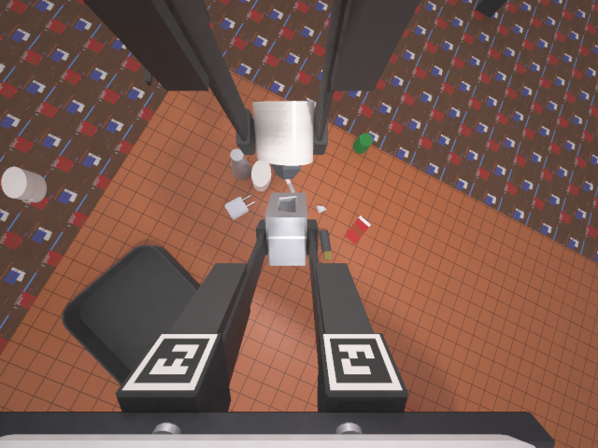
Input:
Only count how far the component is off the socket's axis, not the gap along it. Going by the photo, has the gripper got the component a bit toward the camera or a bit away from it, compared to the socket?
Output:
A bit away from the camera, 3.4 mm.
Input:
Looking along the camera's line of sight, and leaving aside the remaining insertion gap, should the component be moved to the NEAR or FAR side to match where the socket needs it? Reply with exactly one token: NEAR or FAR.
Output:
NEAR
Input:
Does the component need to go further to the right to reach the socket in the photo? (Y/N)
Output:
Y
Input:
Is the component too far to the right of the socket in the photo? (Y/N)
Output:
N
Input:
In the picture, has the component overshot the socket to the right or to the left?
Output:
It has overshot to the left.
